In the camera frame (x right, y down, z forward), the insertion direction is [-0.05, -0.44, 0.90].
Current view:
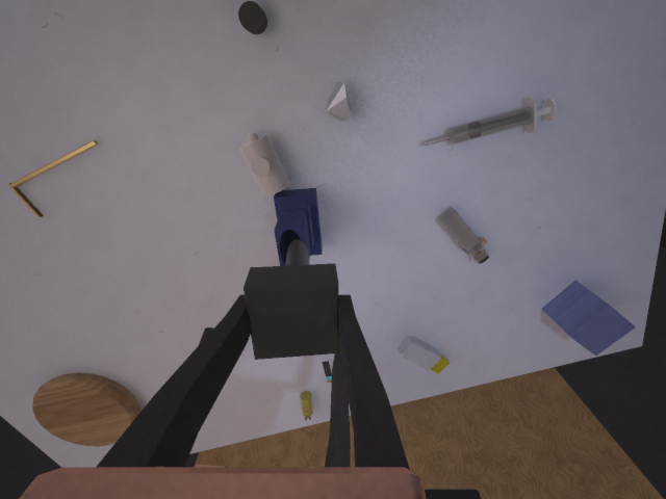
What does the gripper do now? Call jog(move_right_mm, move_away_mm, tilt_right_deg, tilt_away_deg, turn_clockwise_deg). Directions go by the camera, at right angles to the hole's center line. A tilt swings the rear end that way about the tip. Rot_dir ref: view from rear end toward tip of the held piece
jog(-5.3, 0.2, -3, 1, -4)

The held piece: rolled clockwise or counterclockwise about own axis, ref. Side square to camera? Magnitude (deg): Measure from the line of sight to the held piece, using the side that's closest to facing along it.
counterclockwise, 6°

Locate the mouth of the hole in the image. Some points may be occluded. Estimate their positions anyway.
(291, 250)

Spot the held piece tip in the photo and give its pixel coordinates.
(298, 259)

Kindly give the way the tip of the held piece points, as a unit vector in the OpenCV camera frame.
[-0.10, -0.43, 0.90]

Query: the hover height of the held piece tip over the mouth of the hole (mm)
11 mm

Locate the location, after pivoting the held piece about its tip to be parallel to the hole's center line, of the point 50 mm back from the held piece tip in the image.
(290, 304)

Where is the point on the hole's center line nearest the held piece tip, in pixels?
(290, 258)

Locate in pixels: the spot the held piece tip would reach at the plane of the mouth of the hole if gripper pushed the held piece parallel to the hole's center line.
(299, 251)

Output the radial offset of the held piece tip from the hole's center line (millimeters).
5 mm
